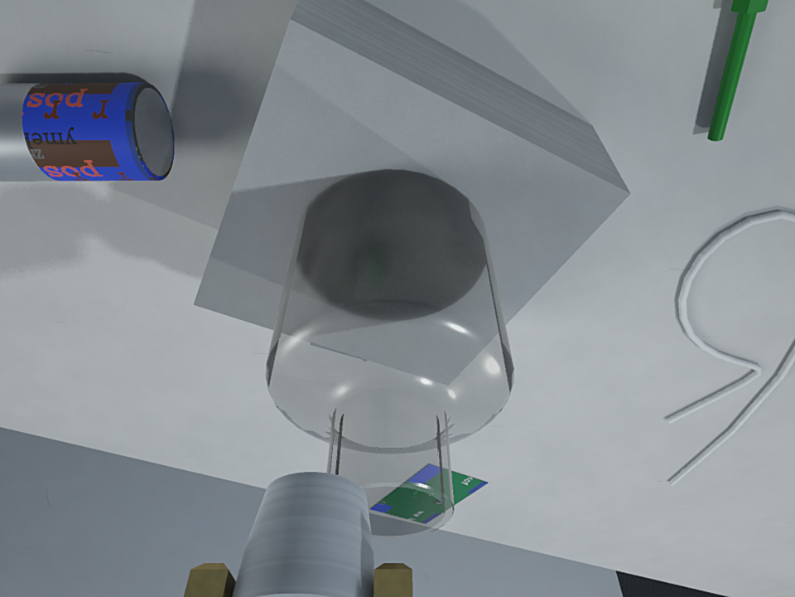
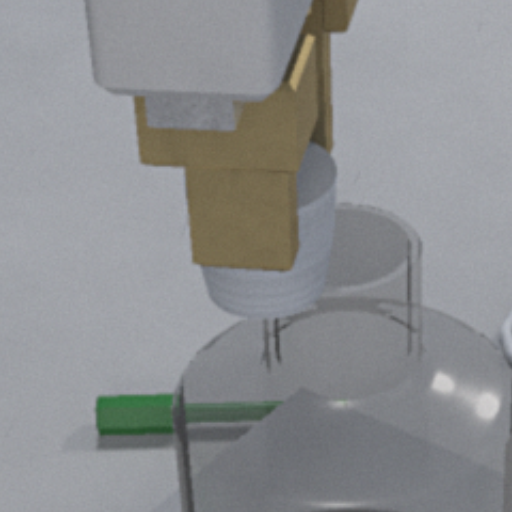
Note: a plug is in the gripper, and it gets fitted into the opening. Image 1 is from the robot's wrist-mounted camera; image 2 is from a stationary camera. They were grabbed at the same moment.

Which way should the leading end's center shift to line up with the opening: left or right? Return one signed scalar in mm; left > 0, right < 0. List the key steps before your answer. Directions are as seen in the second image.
Leading end at (266, 284), opening at (340, 247)
Gap along the axis ≈ 1.2 mm
Pushed straight in, it lands at (266, 290)
Its miss has a component of 75.2 px left
Scale that way ≈ 5.47 px/mm
Offset = 75.2 / 5.47 = 13.7 mm
So: -13.7
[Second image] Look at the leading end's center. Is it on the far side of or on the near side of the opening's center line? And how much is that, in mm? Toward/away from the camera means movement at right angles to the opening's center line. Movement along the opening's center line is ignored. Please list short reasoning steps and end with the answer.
The second image: leading end at (266, 284), opening at (340, 247)
The first image: leading end at (316, 496), opening at (388, 513)
Let g be the gap along the axis, d the offset away from the second image's camera, and s the offset to the right in the second image
s ≈ -13.7 mm
In the second image it looks -6.2 mm out along the axis: 0.83 g + 0.55 d + 0.01 s = -6.2
In the first image it looks -15.4 mm across the axis (right is positive): 0.97 d + 0.22 s = -15.4
Solving: g = 1.2 mm, d = -12.8 mm
So: near side, 12.8 mm
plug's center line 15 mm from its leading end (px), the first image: (308, 571)
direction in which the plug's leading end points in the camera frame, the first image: [0.00, -0.70, 0.72]
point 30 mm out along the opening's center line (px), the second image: (336, 102)
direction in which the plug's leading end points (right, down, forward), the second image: [0.08, 0.73, 0.68]
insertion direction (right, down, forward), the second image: [0.08, 0.73, 0.68]
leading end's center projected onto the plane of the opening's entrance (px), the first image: (317, 491)
